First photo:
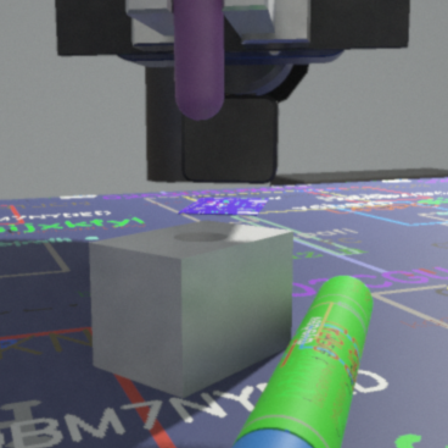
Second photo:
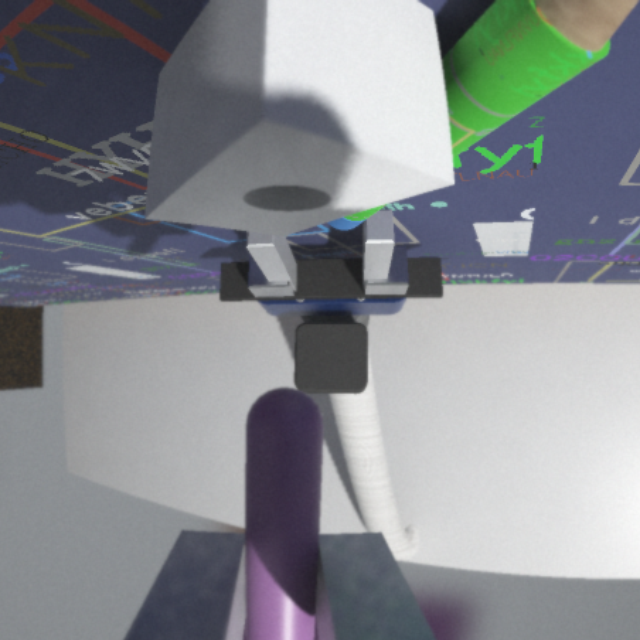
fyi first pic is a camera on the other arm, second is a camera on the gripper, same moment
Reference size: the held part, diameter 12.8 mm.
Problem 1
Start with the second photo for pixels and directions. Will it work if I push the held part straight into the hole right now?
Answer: Yes. It's lined up and straight, so guide it straight in.
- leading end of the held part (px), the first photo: [200, 119]
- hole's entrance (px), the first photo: [200, 236]
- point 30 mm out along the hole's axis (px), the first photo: [199, 124]
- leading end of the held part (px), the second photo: [285, 388]
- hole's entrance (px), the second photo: [287, 199]
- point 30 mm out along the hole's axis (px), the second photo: [284, 380]
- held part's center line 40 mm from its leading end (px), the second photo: [280, 602]
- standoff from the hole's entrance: 31.3 mm
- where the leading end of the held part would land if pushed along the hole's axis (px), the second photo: [287, 199]
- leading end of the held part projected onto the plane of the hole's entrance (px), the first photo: [201, 237]
